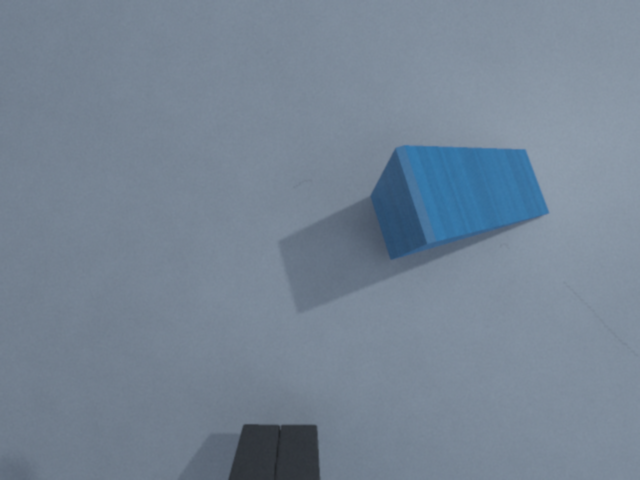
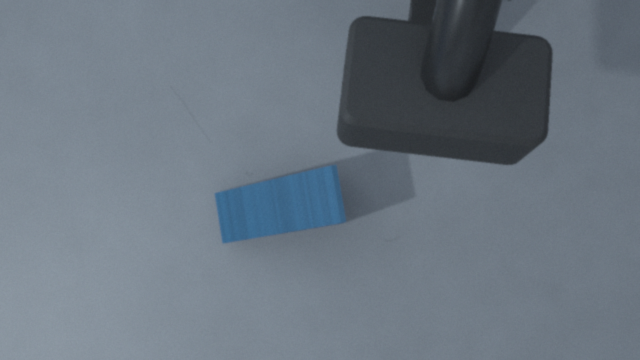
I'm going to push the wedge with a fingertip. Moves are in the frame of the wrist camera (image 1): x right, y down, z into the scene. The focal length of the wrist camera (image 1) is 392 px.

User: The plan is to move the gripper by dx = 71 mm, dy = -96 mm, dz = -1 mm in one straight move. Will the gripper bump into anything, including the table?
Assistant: Yes.
